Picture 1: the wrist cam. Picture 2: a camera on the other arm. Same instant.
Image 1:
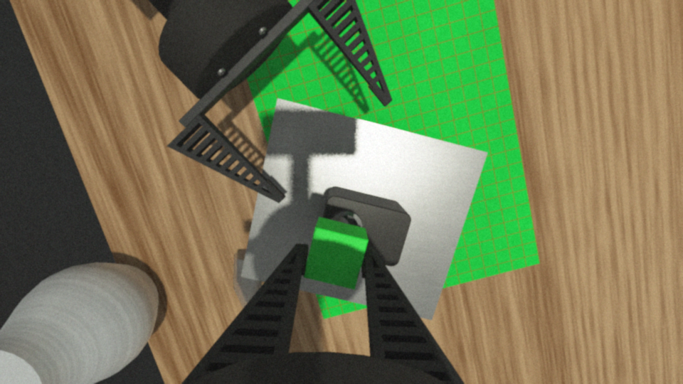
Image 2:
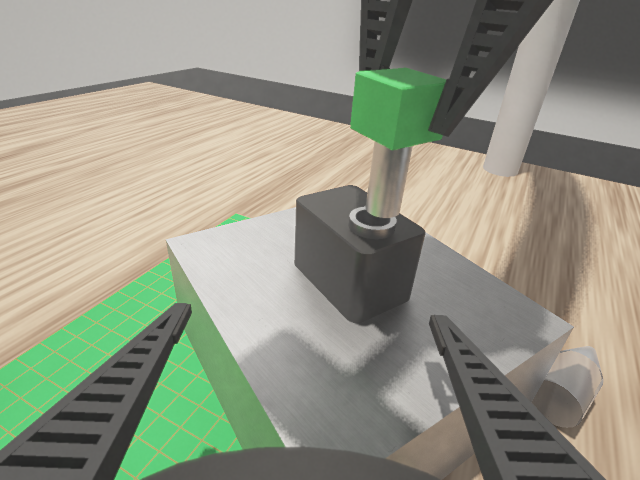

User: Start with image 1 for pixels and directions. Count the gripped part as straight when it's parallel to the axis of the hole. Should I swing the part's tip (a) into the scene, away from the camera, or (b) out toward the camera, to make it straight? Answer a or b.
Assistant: b
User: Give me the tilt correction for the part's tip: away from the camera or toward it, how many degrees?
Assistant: Toward the camera, 2°
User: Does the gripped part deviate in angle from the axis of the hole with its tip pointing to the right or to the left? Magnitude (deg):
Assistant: 1° right
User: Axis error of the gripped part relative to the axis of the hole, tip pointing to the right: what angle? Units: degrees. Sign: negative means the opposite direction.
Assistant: +1
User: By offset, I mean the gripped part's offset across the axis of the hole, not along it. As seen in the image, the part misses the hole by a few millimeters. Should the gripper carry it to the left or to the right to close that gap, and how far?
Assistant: To the right, 5.2 mm
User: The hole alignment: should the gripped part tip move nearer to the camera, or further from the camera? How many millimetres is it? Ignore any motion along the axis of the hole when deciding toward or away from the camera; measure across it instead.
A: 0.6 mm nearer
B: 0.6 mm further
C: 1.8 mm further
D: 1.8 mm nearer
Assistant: C
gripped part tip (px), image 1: (338,227)
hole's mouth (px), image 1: (346,227)
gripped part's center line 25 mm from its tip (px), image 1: (336,240)
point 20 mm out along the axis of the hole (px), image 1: (346,237)
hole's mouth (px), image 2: (372,217)
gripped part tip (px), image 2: (382,208)
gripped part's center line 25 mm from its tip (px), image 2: (391,153)
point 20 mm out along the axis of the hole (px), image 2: (379,176)
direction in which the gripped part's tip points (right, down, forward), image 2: [-0.05, 0.82, 0.57]
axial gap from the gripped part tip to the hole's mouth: 7.1 mm
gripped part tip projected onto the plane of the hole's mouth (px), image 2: (380,223)
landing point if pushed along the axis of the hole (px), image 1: (338,224)
